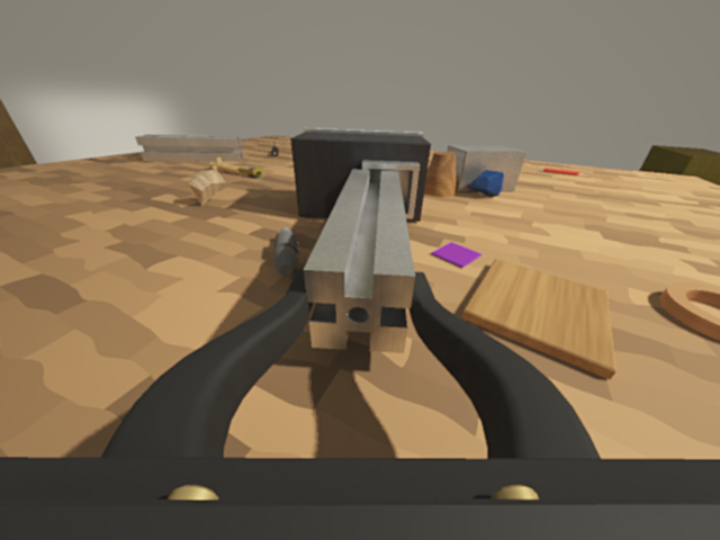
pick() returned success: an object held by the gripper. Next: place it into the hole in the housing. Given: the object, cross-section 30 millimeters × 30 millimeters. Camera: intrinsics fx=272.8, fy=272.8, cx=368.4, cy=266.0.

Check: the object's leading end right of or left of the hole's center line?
Left

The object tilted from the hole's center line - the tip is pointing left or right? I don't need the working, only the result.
Right

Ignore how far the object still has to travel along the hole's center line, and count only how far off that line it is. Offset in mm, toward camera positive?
1.3 mm

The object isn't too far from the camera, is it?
No, it isn't.

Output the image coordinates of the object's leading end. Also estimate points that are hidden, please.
[374, 193]

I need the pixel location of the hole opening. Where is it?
[388, 192]

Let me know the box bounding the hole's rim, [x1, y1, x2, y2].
[366, 168, 413, 214]

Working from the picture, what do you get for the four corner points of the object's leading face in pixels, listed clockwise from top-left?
[352, 169], [398, 171], [394, 215], [352, 212]

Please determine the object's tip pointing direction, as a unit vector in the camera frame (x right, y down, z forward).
[0.06, -0.52, 0.85]

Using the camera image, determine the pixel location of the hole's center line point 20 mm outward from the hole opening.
[390, 201]

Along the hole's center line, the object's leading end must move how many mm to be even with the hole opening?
Can't tell exactly from this far: about 0 to 11 mm. A closer look would help.

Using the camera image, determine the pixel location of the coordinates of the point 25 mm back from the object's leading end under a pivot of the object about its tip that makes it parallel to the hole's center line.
[374, 205]

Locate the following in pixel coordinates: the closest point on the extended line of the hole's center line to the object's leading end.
[389, 193]

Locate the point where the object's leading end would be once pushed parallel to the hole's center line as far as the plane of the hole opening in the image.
[374, 191]
